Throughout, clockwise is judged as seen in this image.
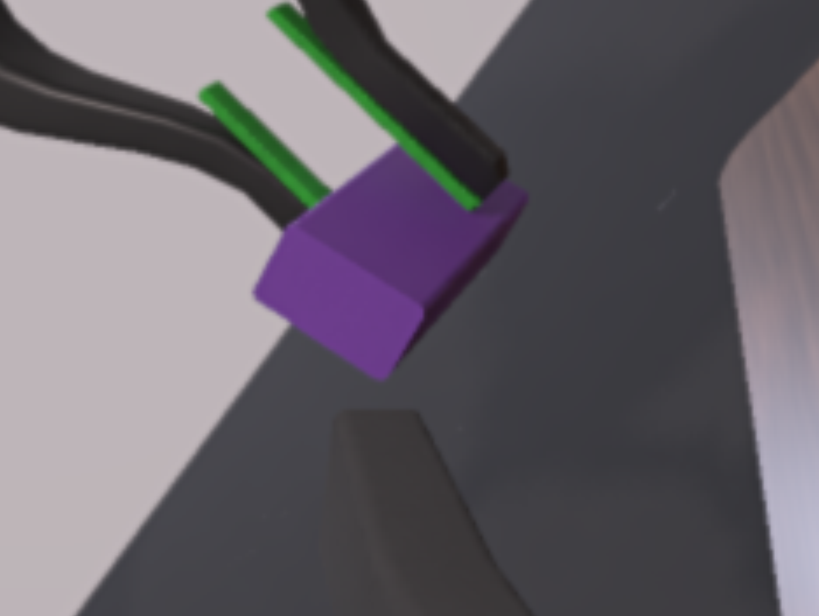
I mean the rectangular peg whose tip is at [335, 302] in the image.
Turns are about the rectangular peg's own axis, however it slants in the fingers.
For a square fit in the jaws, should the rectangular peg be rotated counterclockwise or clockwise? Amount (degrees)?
Clockwise, 13.9°
